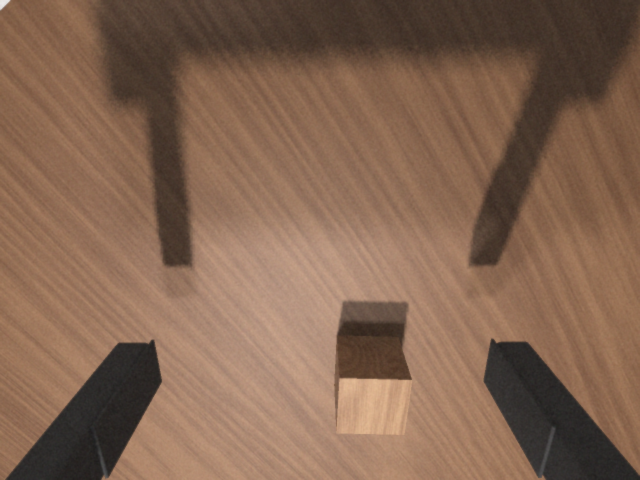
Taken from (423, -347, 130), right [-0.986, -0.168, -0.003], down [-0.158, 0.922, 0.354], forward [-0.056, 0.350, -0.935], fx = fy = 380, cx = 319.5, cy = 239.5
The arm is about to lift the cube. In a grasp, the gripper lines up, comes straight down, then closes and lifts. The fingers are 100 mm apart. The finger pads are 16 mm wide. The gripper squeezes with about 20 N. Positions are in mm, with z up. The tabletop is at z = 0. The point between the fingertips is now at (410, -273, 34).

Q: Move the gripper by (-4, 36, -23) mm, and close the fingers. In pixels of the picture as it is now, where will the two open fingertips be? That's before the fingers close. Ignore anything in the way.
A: (190, 396) and (443, 396)

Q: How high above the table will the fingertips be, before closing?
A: 11 mm

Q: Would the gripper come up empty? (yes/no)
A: no
